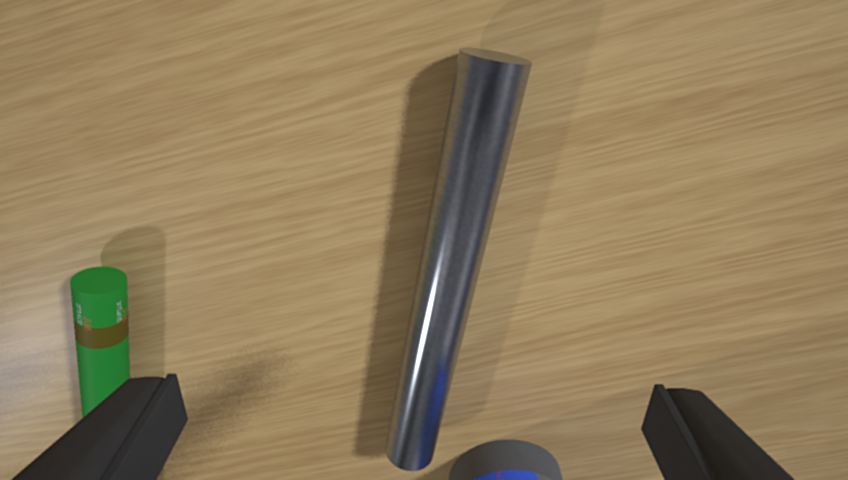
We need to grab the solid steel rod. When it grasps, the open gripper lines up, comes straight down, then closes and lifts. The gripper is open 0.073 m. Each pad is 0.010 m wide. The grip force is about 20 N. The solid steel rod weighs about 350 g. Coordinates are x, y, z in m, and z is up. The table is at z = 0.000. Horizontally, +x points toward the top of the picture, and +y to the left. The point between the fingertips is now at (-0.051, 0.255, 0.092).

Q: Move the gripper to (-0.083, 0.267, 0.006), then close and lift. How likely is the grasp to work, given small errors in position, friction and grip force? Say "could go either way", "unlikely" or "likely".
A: likely

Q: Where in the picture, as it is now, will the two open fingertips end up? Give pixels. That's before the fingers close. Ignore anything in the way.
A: (277, 280) and (496, 285)

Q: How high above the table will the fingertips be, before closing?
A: 0.006 m
